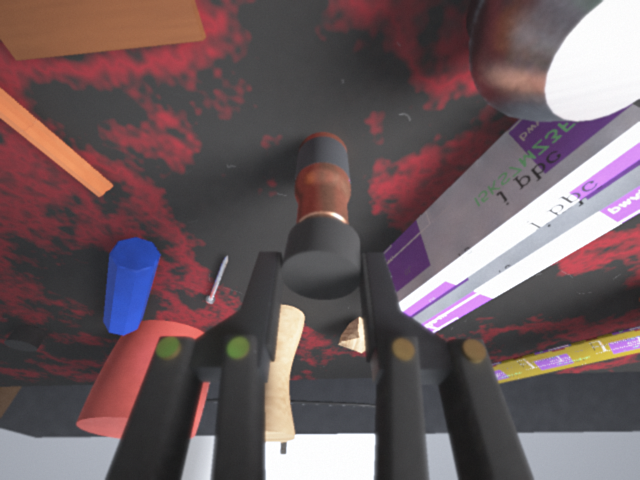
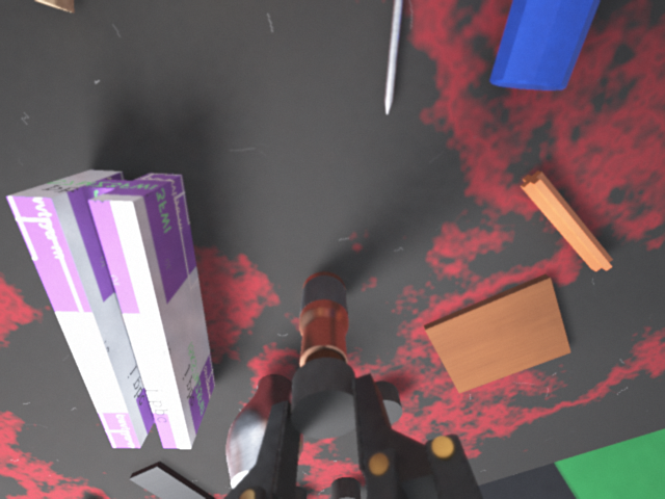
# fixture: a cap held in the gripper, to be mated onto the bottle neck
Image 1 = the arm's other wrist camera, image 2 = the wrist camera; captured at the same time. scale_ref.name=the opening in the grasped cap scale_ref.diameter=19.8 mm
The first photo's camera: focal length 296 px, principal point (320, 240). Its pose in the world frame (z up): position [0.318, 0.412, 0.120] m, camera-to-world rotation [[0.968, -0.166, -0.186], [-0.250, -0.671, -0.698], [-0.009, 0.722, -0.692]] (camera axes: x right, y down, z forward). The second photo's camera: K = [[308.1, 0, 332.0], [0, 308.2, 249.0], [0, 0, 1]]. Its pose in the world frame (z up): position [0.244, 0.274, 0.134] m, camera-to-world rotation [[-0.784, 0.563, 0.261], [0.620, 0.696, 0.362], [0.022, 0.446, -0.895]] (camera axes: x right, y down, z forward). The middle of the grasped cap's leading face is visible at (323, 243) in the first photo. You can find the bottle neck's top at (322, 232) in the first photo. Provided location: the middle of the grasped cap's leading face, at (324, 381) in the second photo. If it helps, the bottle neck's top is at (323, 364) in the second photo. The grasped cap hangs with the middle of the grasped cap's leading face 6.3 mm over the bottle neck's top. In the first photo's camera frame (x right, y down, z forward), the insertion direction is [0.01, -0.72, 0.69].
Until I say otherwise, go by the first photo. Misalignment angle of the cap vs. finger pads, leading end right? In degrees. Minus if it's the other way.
4
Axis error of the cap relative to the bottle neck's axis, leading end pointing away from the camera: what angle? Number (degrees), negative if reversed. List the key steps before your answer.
Leading end at (323, 243)
10 mm back along its center line: (321, 267)
If it were straight, that would be at (323, 267)
The difference has a component of 0.1 px toward the camera
At about 2.12 px/mm, that's 0.1 / 2.12 = 0.0 mm
Its back end leans asin(0.0 / 10) = 0° that way
So: 0
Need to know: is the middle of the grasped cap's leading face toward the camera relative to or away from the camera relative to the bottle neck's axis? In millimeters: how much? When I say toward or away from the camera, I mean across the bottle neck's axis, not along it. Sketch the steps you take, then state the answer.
The first photo: leading end at (323, 243), bottle neck at (322, 232)
The second photo: leading end at (324, 381), bottle neck at (323, 364)
Let g be the gap along the axis, d the offset away from the first photo's camera, and s the offset to the right in the first photo
s ≈ 0.5 mm
In the first photo it looks 3.3 mm out along the axis: 0.7 g + 0.71 d = 3.3
In the second photo it looks 5.7 mm out along the axis: 0.73 g - 0.62 d + 0.29 s = 5.7
Solving: g = 6.3 mm, d = -1.6 mm
So: toward, 1.6 mm
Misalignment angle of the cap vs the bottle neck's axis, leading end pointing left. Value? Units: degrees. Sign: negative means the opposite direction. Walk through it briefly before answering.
Leading end at (323, 243)
10 mm back along its center line: (321, 267)
If it were straight, that would be at (323, 267)
The difference has a component of 2.3 px left
At about 3.4 px/mm, that's 2.3 / 3.4 = 0.7 mm
Its back end leans asin(0.7 / 10) = 4° that way, so its leading end points right
So: -4
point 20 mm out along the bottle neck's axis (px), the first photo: (321, 281)
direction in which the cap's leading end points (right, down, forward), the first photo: [0.08, -0.72, 0.69]
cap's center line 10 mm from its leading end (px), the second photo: (326, 405)
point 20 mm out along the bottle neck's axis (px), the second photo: (323, 413)
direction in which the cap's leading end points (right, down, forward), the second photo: [-0.09, -0.43, 0.90]
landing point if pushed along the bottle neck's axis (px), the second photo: (324, 367)
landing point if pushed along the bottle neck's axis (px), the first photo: (323, 229)
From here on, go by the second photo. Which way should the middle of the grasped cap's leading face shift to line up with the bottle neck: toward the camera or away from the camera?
toward
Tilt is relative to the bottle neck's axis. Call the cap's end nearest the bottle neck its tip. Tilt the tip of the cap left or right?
Right
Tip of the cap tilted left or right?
Left
